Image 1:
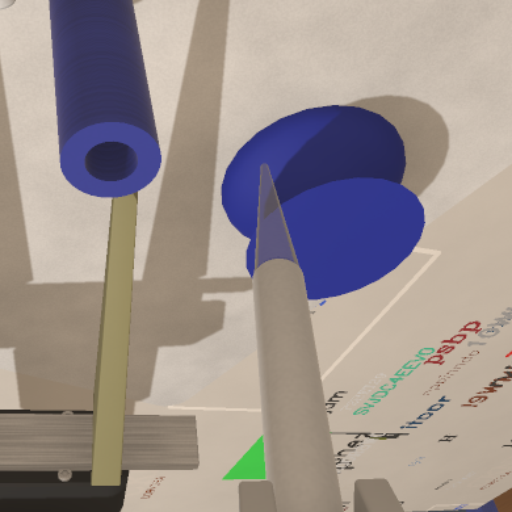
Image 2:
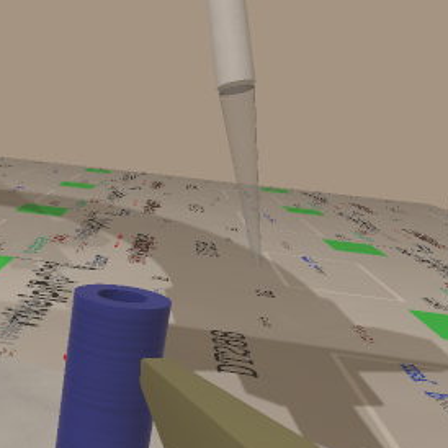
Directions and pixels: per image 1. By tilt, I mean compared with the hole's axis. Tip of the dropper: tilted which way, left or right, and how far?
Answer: 7° to the right

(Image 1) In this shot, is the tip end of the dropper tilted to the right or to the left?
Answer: It's tilted to the right.

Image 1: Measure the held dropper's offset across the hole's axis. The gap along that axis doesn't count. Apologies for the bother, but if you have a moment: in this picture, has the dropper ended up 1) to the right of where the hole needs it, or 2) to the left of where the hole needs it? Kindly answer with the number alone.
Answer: 1

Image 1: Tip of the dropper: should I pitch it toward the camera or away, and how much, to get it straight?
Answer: Toward, 18°
